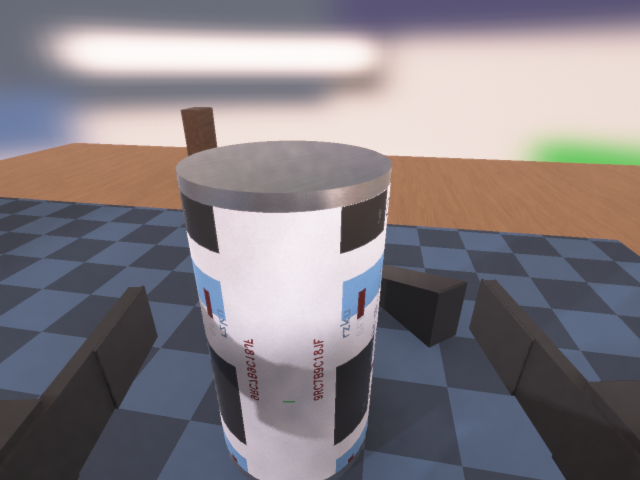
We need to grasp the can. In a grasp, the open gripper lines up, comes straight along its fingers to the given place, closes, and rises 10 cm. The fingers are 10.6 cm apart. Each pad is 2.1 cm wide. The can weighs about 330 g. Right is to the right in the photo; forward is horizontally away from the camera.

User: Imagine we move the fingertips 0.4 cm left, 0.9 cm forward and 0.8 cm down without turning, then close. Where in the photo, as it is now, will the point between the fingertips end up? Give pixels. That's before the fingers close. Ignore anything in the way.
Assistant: (305, 311)

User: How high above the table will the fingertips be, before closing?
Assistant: 6.9 cm

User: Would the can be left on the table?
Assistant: No.
